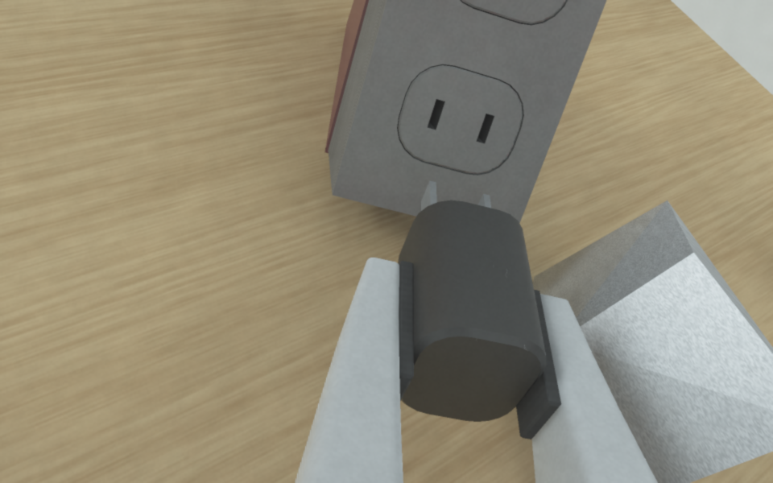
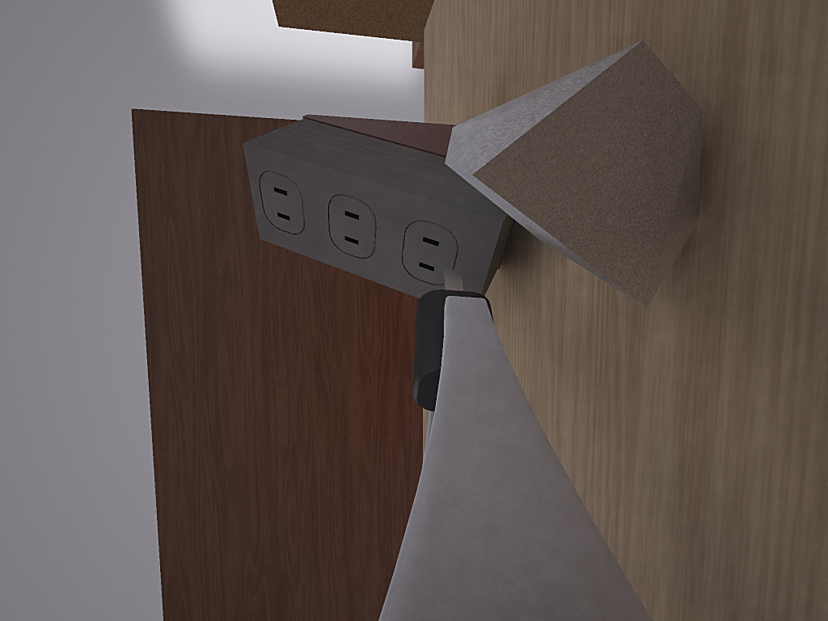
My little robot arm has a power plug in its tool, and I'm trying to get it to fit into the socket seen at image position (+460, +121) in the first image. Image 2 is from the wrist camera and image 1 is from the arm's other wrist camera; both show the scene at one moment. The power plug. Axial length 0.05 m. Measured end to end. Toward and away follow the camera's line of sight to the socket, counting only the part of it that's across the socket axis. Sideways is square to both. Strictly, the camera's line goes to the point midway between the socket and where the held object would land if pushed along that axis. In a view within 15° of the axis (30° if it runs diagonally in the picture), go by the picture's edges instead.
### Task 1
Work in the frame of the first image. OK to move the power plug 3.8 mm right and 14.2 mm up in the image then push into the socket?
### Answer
No. Swing the power plug's rear end 7° right and 21° up in the image, pivoting on its tip. Then make that move, and guide it straight in.
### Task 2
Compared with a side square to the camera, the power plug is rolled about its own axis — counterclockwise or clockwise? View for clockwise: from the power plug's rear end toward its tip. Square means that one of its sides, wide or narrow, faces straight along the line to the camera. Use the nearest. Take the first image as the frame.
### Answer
Clockwise
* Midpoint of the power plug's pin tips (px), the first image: (455, 197)
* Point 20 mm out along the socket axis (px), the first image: (480, 141)
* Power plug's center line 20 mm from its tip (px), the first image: (459, 259)
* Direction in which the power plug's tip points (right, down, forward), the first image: [0.03, -0.68, 0.73]
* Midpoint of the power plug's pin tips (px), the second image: (450, 283)
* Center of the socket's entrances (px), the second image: (428, 254)
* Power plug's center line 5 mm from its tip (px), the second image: (450, 292)
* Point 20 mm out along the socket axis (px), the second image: (409, 279)
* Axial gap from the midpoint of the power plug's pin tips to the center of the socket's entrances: 14.4 mm
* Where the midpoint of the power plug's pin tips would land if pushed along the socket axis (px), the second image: (461, 264)
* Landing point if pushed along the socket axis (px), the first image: (443, 179)
